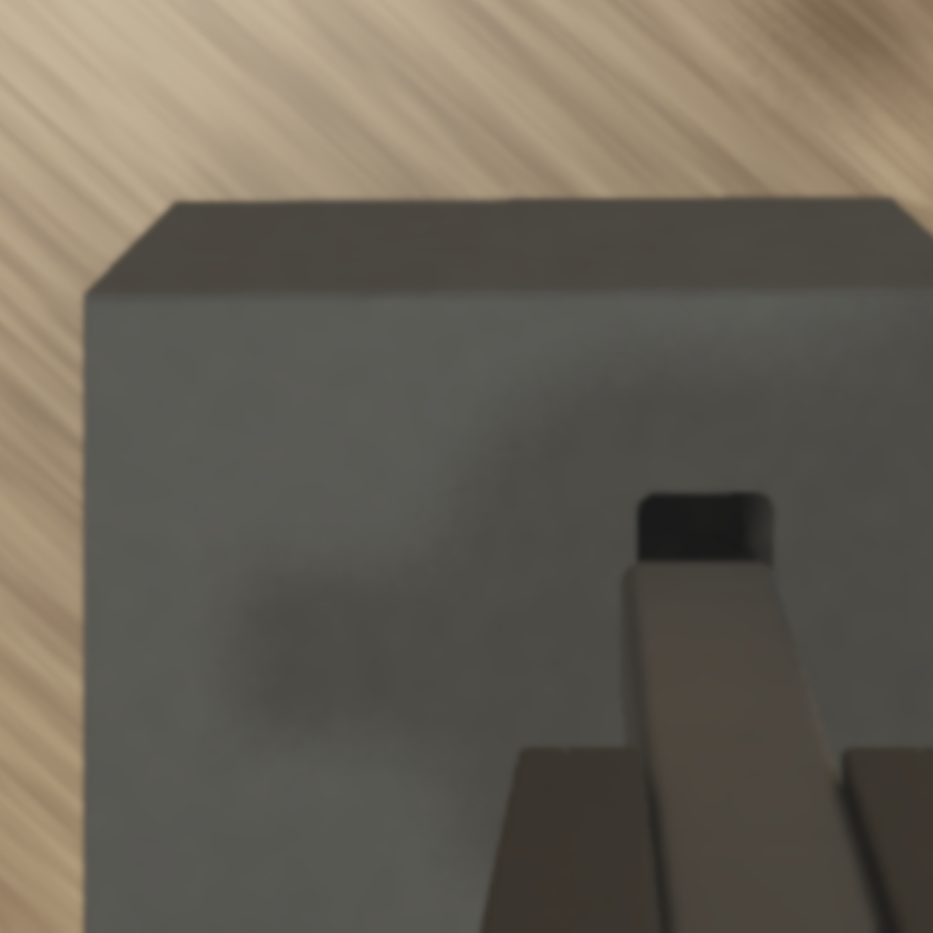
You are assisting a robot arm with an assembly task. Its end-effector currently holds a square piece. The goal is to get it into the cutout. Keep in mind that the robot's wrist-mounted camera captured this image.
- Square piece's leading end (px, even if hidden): [697, 635]
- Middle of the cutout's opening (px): [705, 561]
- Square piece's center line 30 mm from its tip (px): [741, 864]
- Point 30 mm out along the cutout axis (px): [748, 726]
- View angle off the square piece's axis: 26 degrees
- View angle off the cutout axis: 23 degrees
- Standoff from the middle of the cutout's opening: 24.7 mm
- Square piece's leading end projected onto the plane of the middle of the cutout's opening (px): [670, 514]
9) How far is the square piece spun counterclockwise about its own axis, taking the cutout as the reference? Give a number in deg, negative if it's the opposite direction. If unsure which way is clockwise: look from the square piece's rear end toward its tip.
0
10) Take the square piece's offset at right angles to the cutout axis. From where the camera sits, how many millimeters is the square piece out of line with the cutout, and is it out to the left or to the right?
2.2 mm, to the left
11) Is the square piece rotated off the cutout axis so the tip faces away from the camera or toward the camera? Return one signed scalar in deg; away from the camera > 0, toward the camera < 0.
0
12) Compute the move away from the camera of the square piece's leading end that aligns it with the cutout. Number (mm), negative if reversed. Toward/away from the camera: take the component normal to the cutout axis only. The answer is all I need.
5.1
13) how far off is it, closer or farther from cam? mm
closer, 5.1 mm
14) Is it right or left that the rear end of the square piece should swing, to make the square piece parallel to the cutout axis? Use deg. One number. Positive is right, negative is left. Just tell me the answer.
1
